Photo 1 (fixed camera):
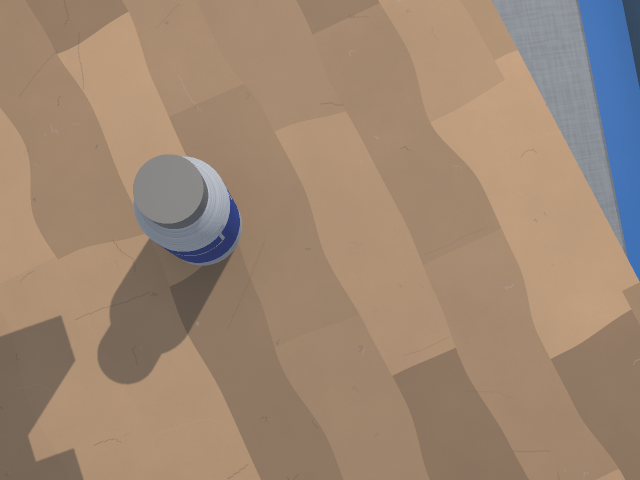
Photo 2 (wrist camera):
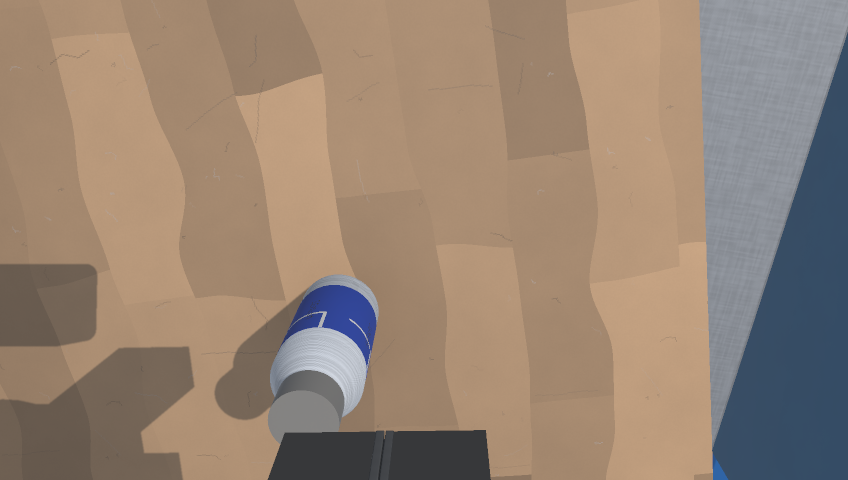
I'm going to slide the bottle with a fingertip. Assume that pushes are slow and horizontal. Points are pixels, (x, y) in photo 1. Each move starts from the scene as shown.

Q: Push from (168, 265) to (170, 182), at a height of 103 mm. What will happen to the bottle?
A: It starts to tip over.

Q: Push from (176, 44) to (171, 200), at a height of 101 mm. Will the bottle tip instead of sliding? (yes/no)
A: yes
